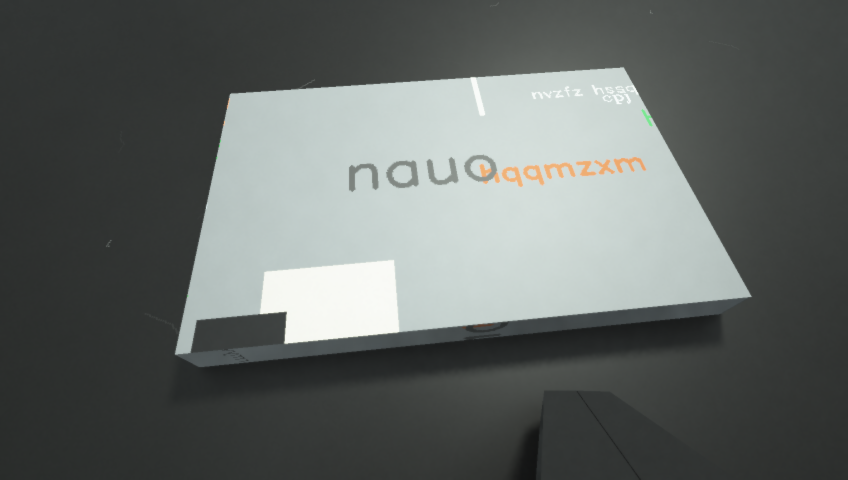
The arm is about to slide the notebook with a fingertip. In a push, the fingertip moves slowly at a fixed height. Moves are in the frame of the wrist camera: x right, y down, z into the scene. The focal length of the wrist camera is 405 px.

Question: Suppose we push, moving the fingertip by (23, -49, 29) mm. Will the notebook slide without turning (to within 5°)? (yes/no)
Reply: no

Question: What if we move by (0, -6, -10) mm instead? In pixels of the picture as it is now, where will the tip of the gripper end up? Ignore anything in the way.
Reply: (591, 393)
